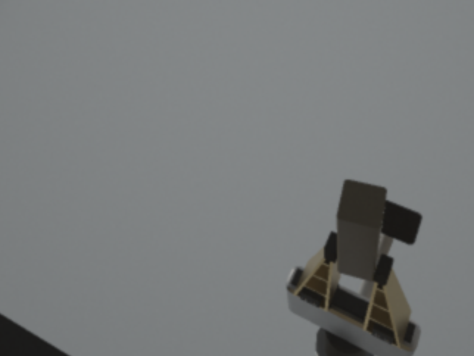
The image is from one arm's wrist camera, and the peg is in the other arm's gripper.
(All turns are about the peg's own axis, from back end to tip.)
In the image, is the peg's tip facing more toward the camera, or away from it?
Toward

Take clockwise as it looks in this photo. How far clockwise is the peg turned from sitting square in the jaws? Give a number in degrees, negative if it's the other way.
-10

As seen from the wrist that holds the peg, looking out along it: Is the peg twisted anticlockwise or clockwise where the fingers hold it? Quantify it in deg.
10° clockwise

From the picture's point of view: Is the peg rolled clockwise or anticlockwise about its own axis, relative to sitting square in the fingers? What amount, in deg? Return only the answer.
10° anticlockwise
